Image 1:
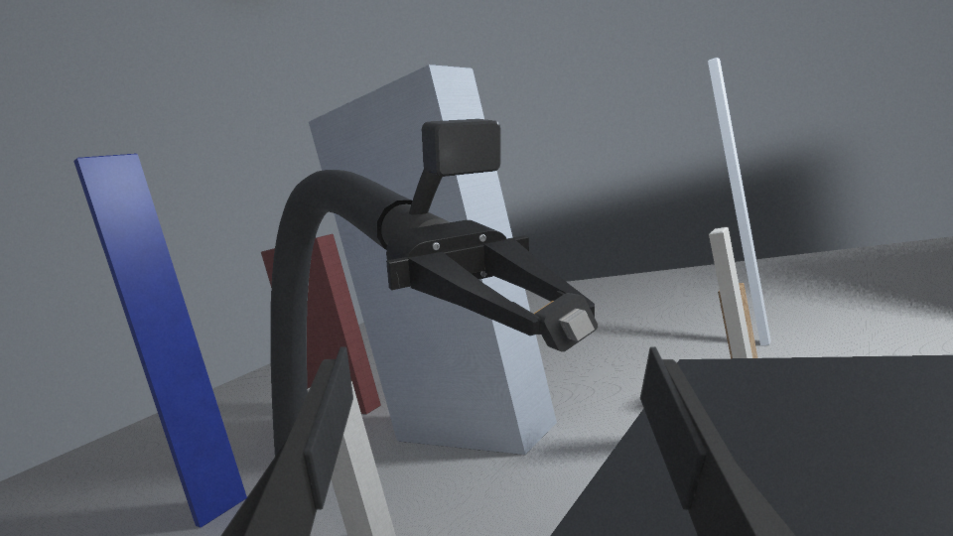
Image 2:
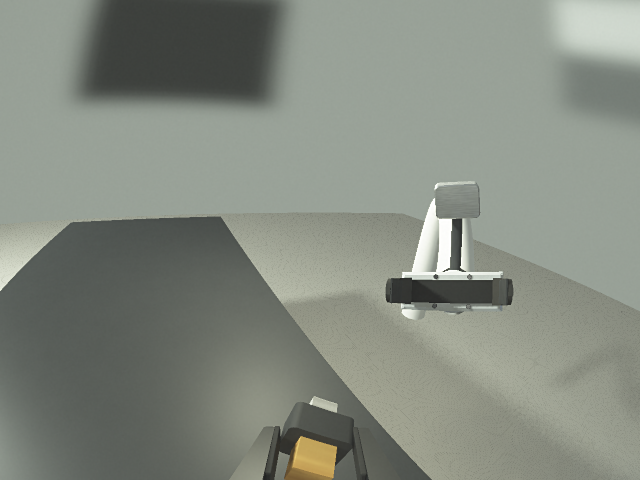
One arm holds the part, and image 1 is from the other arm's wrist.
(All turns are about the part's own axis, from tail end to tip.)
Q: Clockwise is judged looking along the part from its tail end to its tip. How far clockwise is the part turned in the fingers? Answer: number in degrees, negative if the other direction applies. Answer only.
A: 20
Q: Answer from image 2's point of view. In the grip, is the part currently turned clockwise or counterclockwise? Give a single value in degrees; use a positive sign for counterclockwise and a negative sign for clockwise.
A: -20
